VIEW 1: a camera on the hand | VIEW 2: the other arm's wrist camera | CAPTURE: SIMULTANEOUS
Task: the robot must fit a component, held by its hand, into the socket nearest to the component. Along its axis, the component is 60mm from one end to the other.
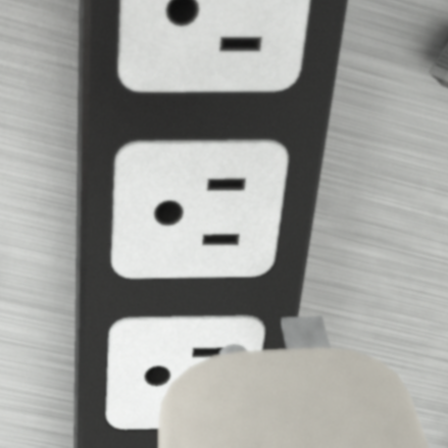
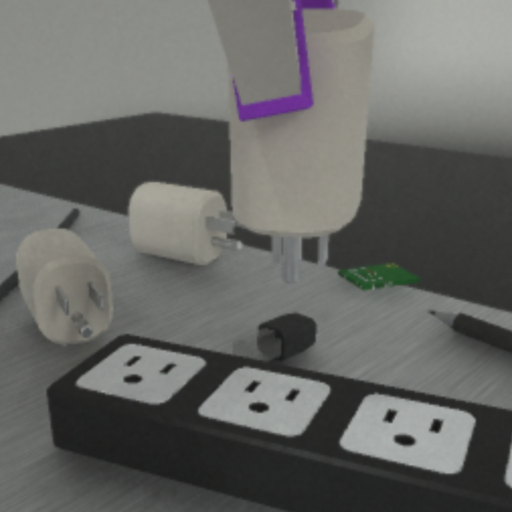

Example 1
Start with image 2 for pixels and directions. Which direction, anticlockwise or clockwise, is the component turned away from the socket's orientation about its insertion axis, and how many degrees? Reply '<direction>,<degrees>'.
anticlockwise,7
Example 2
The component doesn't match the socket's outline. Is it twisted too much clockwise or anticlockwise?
anticlockwise
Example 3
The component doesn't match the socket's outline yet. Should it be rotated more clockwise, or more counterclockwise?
It should be rotated more clockwise.
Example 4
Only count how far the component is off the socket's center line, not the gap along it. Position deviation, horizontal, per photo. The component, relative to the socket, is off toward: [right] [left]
Right
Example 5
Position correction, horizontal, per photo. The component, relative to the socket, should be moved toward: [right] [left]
Left
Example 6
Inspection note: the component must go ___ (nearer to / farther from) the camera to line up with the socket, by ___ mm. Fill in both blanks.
Nearer to, 4 mm
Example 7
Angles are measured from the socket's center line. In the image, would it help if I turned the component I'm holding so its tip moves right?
No
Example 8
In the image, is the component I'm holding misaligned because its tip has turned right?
Yes
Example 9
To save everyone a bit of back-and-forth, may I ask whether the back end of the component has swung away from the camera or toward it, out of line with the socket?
Toward
